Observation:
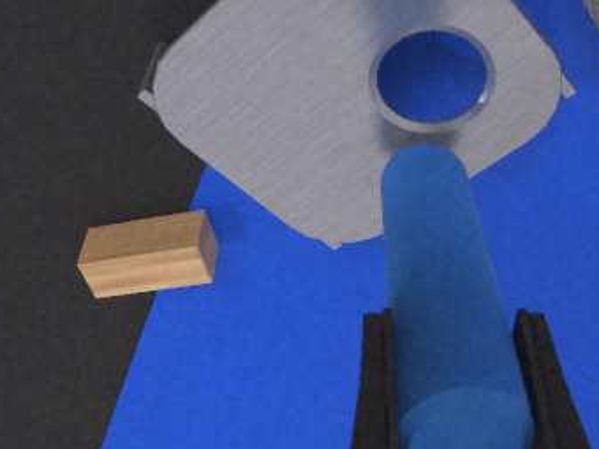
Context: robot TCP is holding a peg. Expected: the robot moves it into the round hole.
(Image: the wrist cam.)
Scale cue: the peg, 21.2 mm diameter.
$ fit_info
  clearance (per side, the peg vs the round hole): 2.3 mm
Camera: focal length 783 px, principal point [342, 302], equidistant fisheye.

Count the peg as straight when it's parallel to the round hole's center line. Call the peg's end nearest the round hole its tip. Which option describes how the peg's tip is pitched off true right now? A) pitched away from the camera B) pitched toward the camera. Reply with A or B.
A
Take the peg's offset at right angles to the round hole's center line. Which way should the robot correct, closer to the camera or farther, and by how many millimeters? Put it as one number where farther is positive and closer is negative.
-22.9 mm
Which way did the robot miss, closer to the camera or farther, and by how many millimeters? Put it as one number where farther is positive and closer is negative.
+22.9 mm
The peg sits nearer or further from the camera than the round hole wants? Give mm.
Further, 22.9 mm.
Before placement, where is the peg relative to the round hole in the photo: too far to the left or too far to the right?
It's too far to the left.
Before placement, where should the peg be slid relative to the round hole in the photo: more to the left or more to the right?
It should be slid more to the right.
